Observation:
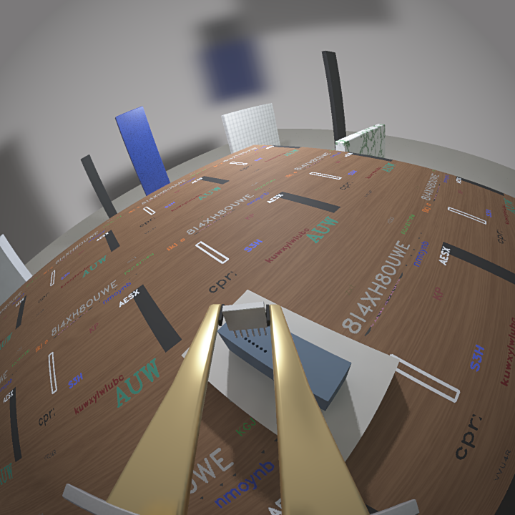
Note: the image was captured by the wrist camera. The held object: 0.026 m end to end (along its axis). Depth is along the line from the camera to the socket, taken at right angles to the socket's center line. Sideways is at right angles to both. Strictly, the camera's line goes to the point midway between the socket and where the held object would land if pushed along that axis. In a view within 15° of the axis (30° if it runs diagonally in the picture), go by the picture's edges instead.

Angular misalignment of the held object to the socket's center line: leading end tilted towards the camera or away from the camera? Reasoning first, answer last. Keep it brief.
Leading end at (251, 335)
20 mm back along its center line: (244, 313)
If it were straight, that would be at (242, 317)
The difference has a component of 2.4 px away from the camera
At about 1.46 px/mm, that's 2.4 / 1.46 = 1.6 mm
Its top leans asin(1.6 / 20) = 5° that way, so its leading end points towards the camera
Answer: towards
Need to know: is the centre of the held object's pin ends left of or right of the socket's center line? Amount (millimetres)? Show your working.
Leading end at (251, 335), socket at (255, 344)
Gap along the axis ≈ 19.2 mm
Pushed straight in, it lands at (257, 350)
Its miss has a component of 0.1 px right
Scale that way ≈ 1.5 px/mm
Offset = 0.1 / 1.5 = 0.1 mm
Answer: 0.1 mm right
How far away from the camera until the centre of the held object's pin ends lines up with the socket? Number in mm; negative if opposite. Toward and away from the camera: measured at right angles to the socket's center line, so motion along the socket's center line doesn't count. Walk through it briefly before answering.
Leading end at (251, 335), socket at (255, 344)
Gap along the axis ≈ 19.2 mm
Pushed straight in, it lands at (257, 350)
Its miss has a component of 5.7 px towards the camera
Scale that way ≈ 1.28 px/mm
Offset = 5.7 / 1.28 = 4.5 mm
Answer: 4.5
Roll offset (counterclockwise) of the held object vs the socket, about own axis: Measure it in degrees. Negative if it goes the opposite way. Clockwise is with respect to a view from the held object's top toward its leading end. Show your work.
Across its leading end, its midline runs from (236, 337) to (266, 334)
Matched to the socket, that would run from (240, 329) to (263, 343)
So it's rolled about 42° counterclockwise
Answer: 42
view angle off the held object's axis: 38 degrees
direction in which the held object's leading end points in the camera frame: [0.15, 0.83, 0.53]
